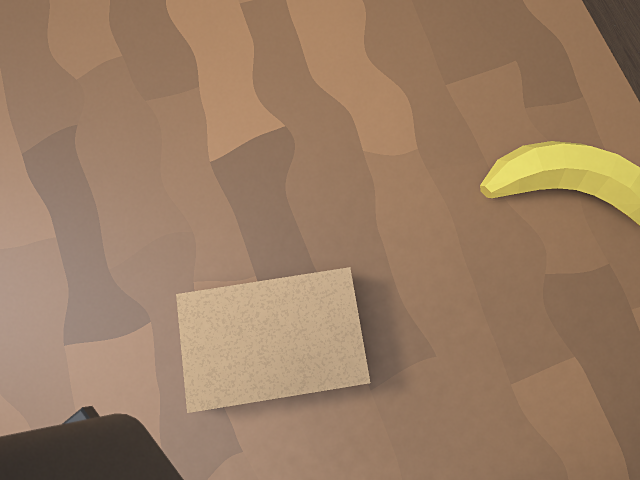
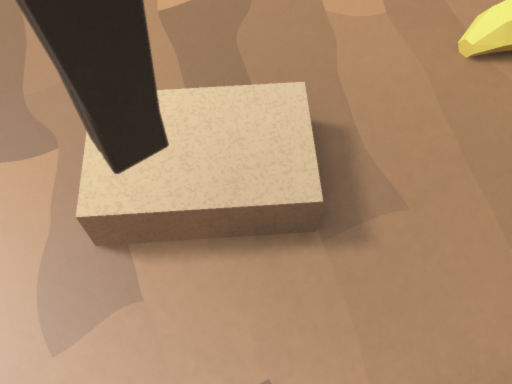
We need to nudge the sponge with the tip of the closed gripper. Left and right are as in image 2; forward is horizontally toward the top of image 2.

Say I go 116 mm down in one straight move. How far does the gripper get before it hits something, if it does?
All the way
